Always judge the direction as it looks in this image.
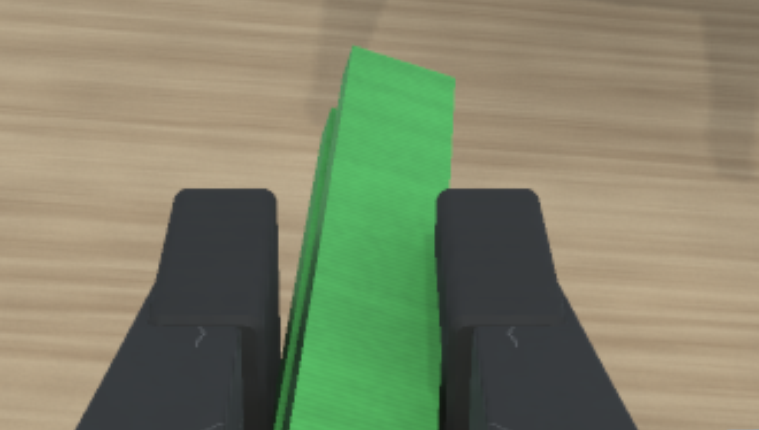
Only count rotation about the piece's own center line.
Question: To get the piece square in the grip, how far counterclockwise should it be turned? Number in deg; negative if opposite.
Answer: 17
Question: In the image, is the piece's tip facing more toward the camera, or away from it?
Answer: Away
